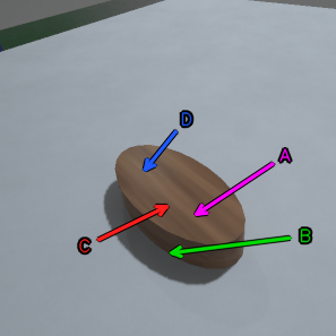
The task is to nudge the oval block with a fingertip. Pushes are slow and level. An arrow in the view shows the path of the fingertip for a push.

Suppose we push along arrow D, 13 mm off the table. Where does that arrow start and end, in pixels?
From (175, 131) to (145, 169)

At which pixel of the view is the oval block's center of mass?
(175, 198)

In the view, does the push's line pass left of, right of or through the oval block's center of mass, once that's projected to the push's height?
Left of it

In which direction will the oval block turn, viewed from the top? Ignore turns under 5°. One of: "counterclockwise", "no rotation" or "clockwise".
counterclockwise
